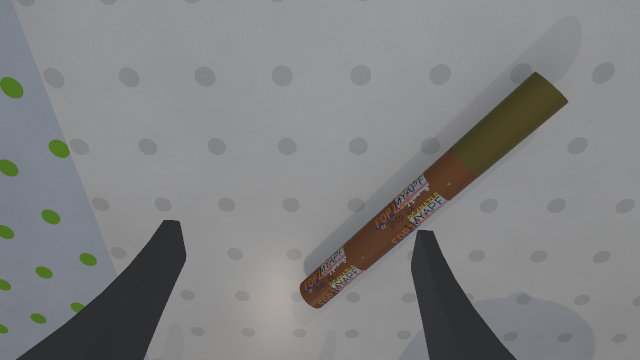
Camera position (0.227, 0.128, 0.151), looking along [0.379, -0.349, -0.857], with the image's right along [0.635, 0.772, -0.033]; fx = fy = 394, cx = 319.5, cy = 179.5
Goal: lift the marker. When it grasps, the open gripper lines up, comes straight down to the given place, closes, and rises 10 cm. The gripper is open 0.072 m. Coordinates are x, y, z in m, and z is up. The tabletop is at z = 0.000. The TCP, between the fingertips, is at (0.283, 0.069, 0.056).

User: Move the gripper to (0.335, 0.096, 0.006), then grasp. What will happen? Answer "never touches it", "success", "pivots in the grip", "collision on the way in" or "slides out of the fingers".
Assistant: success

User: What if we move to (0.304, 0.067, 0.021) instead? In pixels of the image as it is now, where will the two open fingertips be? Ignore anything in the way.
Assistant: (248, 219) and (424, 226)

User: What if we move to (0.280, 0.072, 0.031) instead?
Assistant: (206, 186) and (405, 194)

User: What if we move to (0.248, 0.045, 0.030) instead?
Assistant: (87, 164) and (288, 171)

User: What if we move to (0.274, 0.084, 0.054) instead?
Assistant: (194, 192) and (439, 202)

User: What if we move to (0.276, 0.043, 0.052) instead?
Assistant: (122, 257) and (335, 266)
